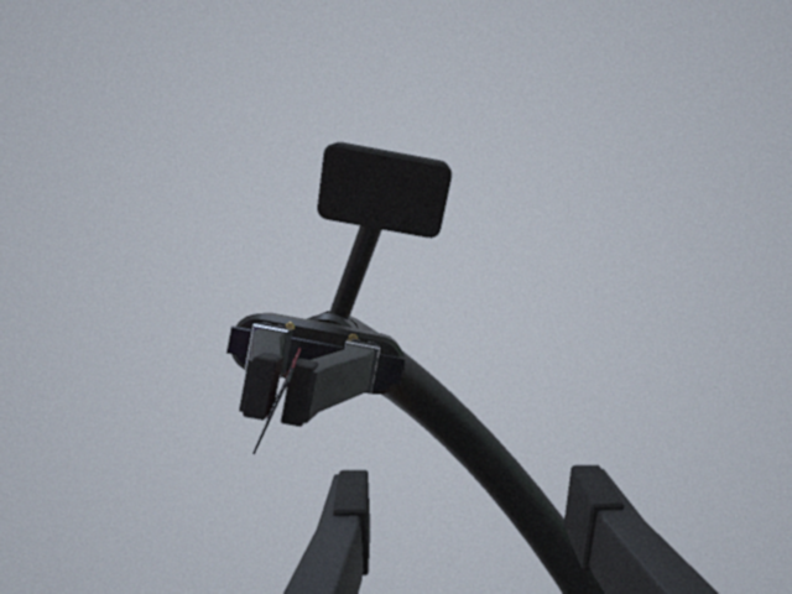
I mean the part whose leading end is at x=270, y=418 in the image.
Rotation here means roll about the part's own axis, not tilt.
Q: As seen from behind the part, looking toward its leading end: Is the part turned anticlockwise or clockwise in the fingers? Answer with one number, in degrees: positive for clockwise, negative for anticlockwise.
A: -15

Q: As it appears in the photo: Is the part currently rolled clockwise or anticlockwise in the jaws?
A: clockwise
